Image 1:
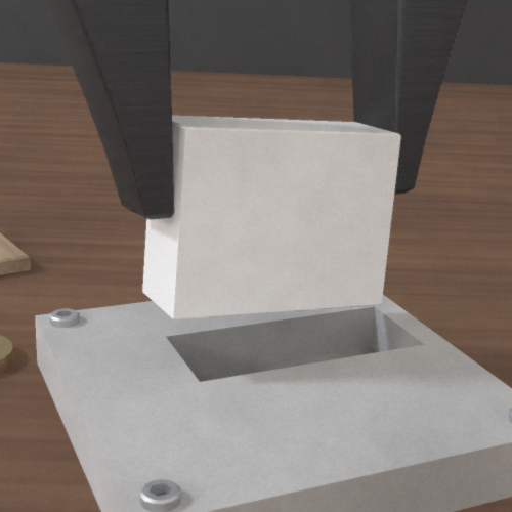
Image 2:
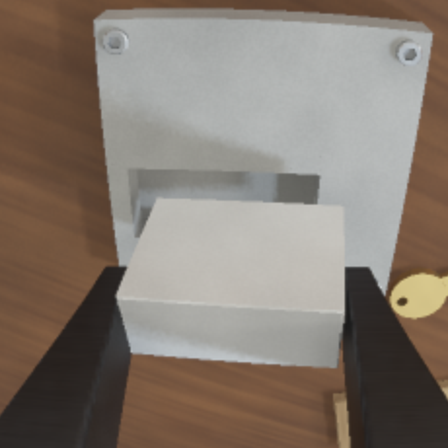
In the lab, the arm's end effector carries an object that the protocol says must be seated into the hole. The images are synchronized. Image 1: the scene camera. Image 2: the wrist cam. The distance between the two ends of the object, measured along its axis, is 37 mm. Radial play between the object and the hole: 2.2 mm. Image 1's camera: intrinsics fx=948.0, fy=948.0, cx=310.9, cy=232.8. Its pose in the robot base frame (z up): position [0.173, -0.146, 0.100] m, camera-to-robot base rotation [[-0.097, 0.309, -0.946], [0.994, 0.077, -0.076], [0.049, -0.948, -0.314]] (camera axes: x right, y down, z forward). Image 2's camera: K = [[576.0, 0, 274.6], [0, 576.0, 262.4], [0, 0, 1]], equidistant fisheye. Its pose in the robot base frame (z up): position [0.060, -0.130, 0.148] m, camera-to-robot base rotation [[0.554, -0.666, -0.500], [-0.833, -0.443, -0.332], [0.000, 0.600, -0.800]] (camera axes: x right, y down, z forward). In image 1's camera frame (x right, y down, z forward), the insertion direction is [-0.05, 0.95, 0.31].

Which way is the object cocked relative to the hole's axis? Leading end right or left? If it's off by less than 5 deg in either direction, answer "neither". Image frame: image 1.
neither
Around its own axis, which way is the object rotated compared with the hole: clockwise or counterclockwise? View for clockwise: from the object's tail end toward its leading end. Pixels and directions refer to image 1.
Counterclockwise
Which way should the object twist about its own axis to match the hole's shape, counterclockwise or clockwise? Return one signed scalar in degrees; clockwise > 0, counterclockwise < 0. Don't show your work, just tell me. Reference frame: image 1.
3
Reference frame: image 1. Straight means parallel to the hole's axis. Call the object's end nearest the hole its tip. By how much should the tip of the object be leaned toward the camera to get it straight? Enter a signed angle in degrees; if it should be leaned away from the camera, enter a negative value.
-6°
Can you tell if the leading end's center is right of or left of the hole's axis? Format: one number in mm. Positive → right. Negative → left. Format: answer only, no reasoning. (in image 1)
-7
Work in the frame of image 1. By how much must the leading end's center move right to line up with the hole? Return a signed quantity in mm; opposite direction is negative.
7
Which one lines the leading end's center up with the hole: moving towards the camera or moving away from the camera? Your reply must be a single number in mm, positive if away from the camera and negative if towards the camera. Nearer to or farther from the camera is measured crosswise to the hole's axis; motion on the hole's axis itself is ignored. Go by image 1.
3
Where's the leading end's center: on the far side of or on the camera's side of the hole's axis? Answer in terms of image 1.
Camera's side
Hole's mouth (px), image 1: (295, 340)
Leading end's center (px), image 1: (264, 299)
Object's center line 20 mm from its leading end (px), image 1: (272, 207)
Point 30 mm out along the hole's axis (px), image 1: (302, 210)
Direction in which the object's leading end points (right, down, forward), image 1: [-0.09, 0.97, 0.22]
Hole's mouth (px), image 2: (222, 207)
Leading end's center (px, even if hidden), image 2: (250, 229)
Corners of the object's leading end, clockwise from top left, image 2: (159, 198), (342, 206), (337, 259), (167, 250)
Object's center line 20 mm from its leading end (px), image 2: (239, 280)
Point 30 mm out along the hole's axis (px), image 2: (213, 273)
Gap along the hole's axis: 11 mm
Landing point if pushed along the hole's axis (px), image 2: (251, 207)
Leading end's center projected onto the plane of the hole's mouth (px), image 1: (262, 345)
